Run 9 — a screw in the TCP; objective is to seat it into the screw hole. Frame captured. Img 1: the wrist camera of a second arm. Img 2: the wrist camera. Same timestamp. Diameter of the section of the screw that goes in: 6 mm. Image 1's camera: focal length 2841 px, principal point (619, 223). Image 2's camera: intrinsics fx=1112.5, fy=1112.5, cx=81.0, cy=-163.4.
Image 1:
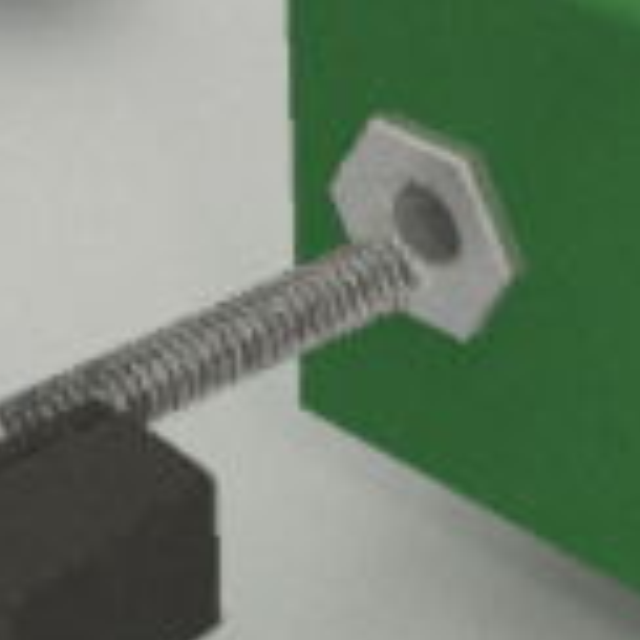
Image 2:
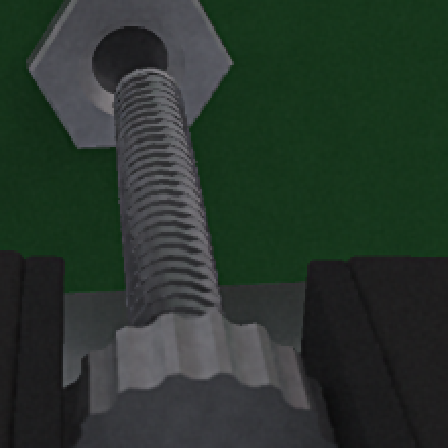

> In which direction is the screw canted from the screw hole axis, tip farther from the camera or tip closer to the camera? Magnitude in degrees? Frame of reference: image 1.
closer, 3.3°
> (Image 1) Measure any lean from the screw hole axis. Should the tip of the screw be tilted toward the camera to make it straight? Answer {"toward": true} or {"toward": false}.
{"toward": false}
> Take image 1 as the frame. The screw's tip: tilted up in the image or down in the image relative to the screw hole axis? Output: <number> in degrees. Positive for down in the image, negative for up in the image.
4.5
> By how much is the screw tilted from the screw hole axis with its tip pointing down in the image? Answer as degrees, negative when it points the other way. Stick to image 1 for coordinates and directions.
4.5
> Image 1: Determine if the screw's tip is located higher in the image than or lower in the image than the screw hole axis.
lower
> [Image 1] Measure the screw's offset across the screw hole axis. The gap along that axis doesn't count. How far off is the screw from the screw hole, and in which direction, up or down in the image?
1.4 mm down
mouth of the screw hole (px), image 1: (415, 232)
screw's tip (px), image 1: (394, 266)
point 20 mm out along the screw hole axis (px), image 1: (216, 346)
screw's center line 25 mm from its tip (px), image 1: (113, 395)
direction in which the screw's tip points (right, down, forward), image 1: [0.71, -0.34, 0.62]
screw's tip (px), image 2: (147, 97)
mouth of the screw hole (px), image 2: (132, 68)
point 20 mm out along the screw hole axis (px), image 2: (173, 202)
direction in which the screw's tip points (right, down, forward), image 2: [-0.01, -0.25, 0.97]
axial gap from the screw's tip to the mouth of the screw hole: 3.2 mm
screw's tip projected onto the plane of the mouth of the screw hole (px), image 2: (141, 79)
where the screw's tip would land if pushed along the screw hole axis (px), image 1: (424, 249)
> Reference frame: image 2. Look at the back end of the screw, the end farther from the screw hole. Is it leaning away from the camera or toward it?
Toward it
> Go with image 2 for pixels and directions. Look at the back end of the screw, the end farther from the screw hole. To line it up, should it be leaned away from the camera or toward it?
Away
